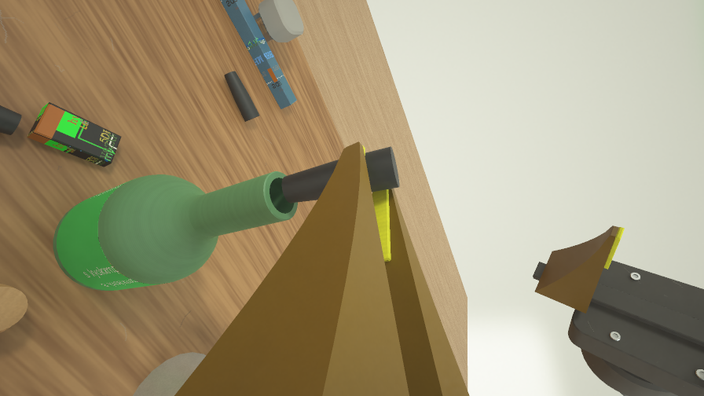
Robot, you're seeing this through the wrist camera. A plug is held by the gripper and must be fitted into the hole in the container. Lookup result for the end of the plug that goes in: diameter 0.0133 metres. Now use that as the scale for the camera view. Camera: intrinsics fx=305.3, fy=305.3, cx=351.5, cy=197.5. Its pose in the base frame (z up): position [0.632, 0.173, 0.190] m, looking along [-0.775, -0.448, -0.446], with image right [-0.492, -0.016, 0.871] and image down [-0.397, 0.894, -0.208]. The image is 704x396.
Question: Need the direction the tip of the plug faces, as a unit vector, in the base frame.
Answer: [0.21, 0.07, -0.97]

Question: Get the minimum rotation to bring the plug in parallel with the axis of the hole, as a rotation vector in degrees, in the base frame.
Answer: [-4, 12, 0]

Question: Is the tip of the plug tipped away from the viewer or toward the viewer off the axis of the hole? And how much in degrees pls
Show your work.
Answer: If it were straight, the plug would be seen about 53° from end-on
It's seen about 65° from end-on
Its back end leans 65 - 53 = 12° away from the viewer, so its tip points toward the viewer
So: 12° toward

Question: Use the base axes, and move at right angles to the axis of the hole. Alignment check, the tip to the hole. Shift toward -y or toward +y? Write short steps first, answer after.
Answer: Move toward the bottom of the picture ≈ 1.5 mm, along [-0.57, 0.82, 0.00]
Move away from the viewer ≈ -1.2 mm, along [-0.82, -0.57, 0.00]
y: 1.5 × 0.82 + -1.2 × -0.57 = 1.9 mm
So: +y

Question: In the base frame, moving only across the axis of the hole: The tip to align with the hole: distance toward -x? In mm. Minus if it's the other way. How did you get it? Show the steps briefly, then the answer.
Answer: Move toward the bottom of the picture ≈ 1.5 mm, along [-0.57, 0.82, 0.00]
Move away from the viewer ≈ -1.2 mm, along [-0.82, -0.57, 0.00]
x: 1.5 × -0.57 + -1.2 × -0.82 = 0.1 mm
So: -0.1

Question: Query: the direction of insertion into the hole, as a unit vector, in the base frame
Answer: [0.00, 0.00, -1.00]

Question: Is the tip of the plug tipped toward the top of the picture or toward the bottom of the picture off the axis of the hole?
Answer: up

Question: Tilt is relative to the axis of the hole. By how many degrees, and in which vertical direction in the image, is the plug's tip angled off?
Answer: 3° up

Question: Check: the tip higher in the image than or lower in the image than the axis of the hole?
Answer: higher

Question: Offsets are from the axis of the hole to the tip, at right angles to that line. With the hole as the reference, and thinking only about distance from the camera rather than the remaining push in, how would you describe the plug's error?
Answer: Further from the camera than the target

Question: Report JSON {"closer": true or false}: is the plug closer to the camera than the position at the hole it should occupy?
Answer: {"closer": false}

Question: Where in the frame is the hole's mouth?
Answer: (282, 195)

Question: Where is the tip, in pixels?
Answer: (288, 189)

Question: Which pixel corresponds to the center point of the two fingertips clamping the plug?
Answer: (368, 164)

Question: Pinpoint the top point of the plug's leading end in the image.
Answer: (285, 176)

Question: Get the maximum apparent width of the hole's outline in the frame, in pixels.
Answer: 37

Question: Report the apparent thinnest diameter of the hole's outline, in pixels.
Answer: 23

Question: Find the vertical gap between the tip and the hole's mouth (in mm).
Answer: 2.5

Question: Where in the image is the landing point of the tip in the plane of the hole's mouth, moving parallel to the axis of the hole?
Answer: (283, 191)

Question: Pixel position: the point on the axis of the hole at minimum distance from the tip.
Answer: (287, 194)
